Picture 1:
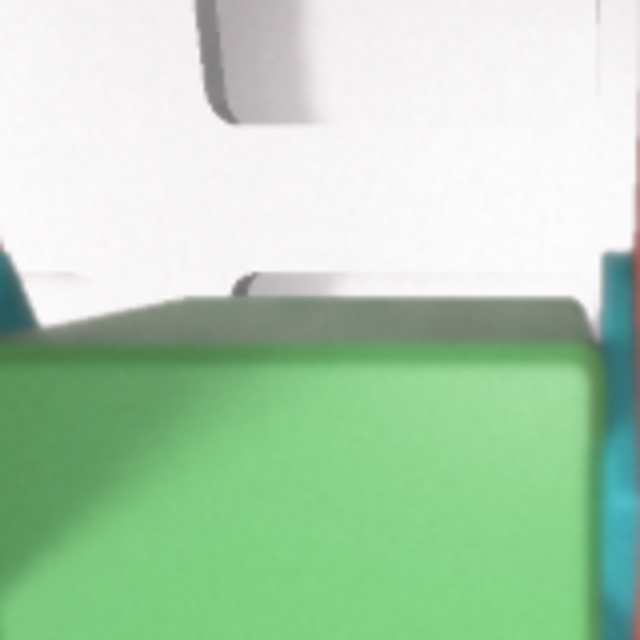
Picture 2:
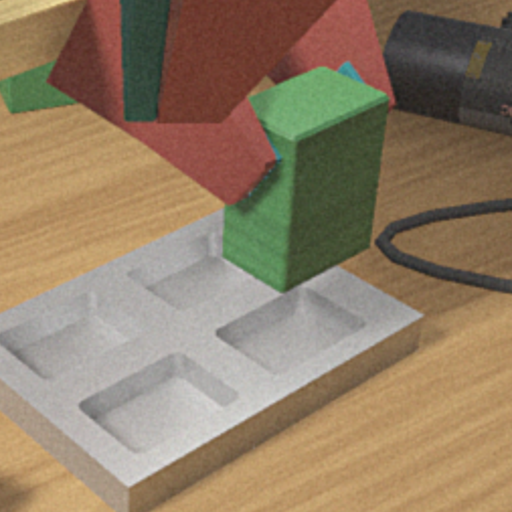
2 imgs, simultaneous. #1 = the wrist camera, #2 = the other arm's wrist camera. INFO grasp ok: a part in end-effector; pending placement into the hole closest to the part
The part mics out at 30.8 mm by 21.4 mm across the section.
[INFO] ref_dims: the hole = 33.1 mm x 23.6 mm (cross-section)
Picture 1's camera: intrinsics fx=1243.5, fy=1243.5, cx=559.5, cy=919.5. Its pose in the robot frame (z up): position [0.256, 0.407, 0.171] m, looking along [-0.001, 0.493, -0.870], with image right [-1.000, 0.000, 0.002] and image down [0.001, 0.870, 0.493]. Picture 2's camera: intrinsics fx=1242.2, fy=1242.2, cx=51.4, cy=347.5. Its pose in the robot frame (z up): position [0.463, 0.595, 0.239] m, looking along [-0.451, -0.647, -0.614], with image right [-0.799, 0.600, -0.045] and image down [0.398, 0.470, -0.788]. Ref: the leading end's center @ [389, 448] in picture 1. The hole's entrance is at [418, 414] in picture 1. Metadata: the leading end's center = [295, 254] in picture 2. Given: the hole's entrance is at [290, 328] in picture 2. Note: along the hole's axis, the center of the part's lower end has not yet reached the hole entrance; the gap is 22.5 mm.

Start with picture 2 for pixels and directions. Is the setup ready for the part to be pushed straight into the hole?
Yes. It's lined up and straight, so push it straight in.
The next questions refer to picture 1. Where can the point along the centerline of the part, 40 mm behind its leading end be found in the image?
[294, 576]
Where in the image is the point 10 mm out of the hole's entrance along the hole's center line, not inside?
[406, 430]
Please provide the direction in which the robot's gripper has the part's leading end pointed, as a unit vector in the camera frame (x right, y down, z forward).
[0.00, -0.49, 0.87]
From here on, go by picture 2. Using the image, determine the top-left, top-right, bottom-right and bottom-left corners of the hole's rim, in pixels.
[210, 332], [302, 283], [370, 324], [277, 377]
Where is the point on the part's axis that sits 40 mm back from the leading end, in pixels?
[308, 105]
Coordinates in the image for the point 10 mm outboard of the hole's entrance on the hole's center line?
[293, 296]
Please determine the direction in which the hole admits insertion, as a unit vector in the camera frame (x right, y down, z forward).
[0.05, 0.79, 0.61]
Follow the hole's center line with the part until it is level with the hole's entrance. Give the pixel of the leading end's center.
[289, 327]
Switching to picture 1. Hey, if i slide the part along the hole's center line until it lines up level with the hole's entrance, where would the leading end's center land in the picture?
[418, 409]
